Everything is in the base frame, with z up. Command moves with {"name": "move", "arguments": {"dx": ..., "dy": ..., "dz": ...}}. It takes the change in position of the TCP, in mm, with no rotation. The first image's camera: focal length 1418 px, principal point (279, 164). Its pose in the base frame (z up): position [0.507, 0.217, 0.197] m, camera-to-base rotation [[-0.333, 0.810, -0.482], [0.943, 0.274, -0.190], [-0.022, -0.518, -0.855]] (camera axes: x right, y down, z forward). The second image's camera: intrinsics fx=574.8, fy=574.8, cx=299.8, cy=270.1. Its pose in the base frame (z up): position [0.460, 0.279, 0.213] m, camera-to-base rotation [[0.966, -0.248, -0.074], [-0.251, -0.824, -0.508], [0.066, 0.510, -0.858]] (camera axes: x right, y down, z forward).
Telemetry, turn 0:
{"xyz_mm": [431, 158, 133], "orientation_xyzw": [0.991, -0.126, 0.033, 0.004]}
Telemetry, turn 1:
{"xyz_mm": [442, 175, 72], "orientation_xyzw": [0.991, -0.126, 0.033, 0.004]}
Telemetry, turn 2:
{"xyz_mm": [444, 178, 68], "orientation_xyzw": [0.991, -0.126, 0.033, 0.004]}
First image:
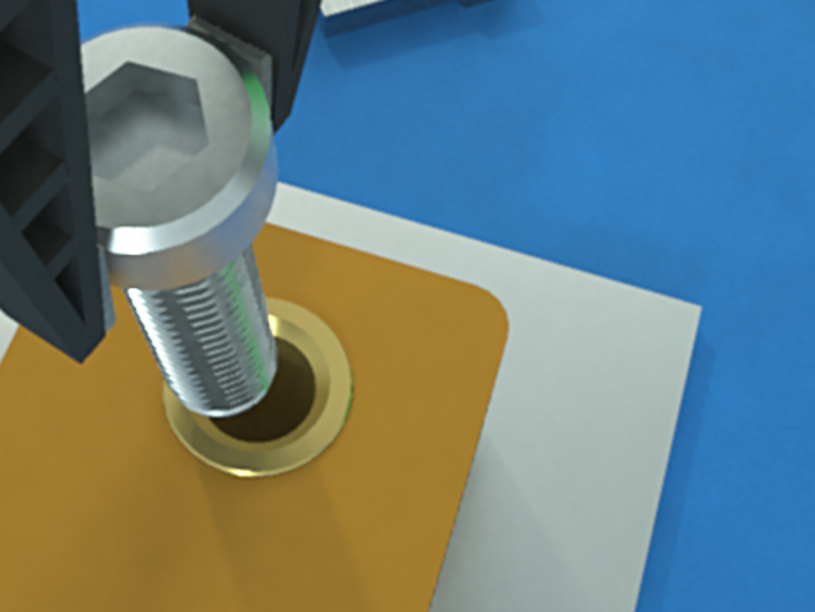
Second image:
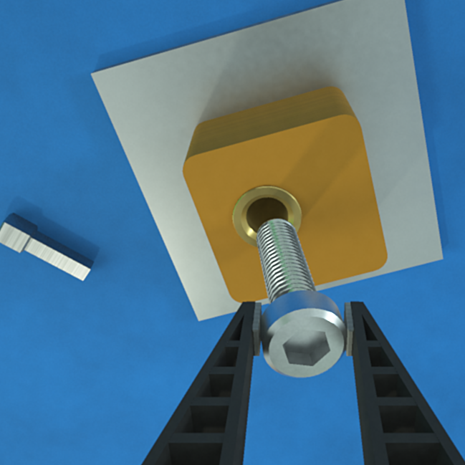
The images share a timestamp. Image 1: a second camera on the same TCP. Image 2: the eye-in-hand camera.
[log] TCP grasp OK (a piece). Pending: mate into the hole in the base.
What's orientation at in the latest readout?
[0.991, -0.126, 0.033, 0.004]
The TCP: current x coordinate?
444 mm
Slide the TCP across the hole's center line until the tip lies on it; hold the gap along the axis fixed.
{"name": "move", "arguments": {"dx": -2, "dy": 4, "dz": 0}}
